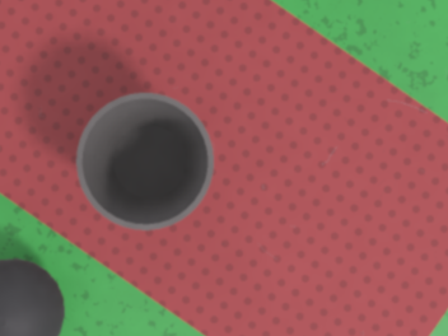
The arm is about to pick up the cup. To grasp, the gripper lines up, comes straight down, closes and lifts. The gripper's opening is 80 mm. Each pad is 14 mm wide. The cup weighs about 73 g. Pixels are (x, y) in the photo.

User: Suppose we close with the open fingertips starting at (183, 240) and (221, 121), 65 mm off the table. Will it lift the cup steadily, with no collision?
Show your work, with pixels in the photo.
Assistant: Way in: clear.
The fingers overlap it by 28 mm from their tips.
They meet a corner or a slope.
That's too steep for friction to hold.
Answer: No
